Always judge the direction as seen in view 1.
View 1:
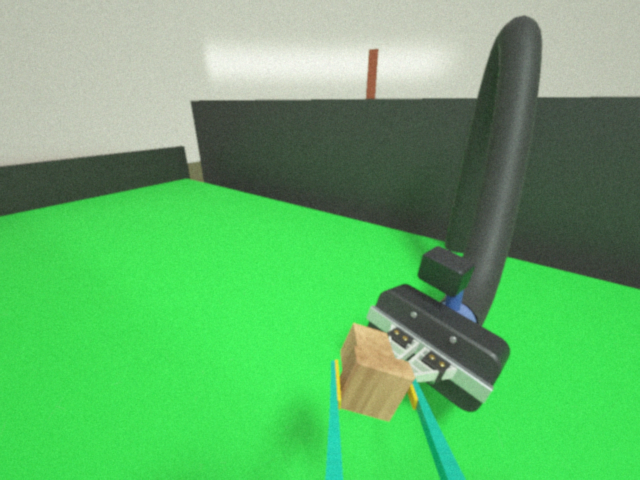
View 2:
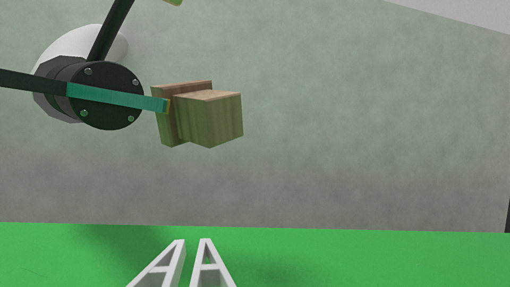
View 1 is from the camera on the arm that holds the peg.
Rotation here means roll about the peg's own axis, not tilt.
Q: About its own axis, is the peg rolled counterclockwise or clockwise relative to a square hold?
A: clockwise
